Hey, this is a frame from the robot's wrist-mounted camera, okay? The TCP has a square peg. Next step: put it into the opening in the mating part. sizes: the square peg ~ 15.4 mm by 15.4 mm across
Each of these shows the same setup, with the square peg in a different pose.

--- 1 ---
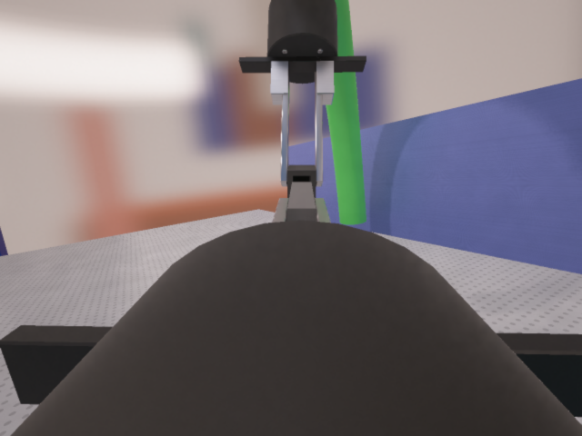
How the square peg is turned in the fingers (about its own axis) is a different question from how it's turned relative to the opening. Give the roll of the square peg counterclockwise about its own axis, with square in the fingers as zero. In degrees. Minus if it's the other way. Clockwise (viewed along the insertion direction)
0
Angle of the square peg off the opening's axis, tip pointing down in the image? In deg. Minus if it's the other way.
0
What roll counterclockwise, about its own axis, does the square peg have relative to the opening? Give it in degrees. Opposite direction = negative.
0
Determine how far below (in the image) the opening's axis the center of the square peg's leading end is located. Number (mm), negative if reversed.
0.0
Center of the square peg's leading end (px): (301, 191)

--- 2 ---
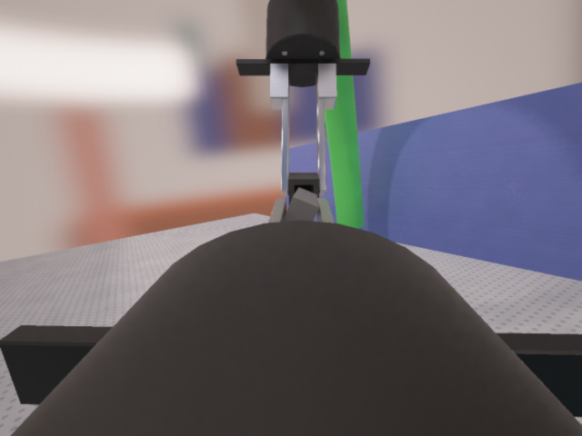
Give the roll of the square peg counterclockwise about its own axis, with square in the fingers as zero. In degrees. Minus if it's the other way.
-22
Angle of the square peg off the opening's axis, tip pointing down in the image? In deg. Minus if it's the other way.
8
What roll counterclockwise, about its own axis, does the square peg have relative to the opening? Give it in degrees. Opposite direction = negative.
-22
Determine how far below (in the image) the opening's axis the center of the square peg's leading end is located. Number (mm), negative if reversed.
2.0
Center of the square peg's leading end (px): (304, 199)

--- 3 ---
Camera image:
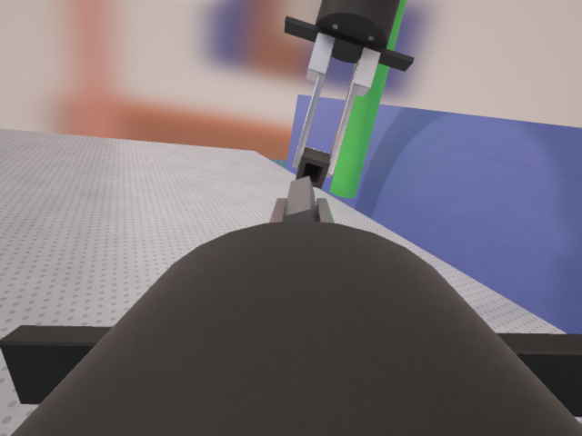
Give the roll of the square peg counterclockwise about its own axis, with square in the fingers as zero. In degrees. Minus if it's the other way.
17
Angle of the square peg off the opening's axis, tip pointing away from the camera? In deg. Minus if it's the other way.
7
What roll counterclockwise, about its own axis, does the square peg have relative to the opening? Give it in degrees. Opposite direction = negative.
34
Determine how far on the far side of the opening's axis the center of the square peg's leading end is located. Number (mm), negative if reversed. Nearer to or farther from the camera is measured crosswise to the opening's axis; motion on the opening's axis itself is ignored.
-0.7
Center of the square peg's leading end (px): (302, 187)

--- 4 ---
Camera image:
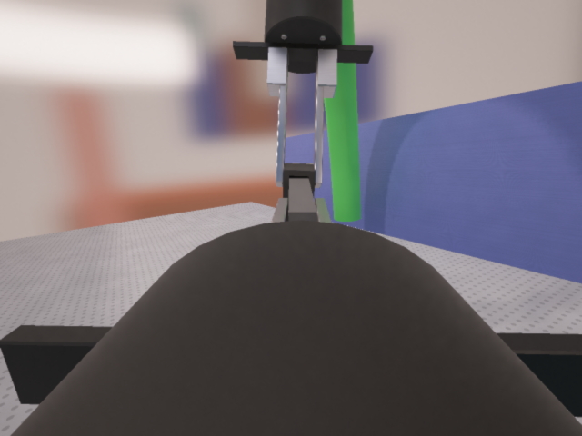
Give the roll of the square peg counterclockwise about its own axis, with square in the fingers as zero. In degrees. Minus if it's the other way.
0
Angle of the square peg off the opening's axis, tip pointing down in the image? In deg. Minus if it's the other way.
-2
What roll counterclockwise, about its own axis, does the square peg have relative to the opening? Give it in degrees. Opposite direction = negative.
2
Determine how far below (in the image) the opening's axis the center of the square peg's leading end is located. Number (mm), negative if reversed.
0.2
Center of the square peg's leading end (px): (298, 187)

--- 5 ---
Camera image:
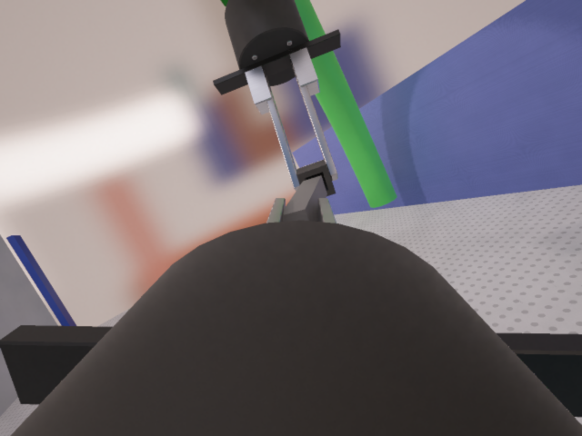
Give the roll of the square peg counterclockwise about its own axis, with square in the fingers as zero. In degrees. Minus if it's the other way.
20
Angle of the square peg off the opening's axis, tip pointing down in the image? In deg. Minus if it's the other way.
-4
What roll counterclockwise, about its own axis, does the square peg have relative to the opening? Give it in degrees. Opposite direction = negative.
0
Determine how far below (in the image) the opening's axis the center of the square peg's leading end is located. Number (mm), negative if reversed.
0.5
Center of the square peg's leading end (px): (315, 187)

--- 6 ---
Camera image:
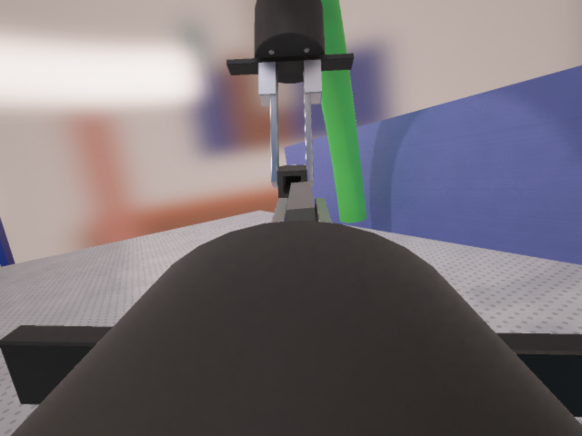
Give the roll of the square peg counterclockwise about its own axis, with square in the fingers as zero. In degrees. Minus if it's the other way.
6
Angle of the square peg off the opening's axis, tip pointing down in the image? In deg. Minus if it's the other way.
0
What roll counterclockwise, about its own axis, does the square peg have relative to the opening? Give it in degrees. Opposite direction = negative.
3
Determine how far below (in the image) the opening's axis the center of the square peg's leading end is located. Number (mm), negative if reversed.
-0.2
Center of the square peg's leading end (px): (301, 191)
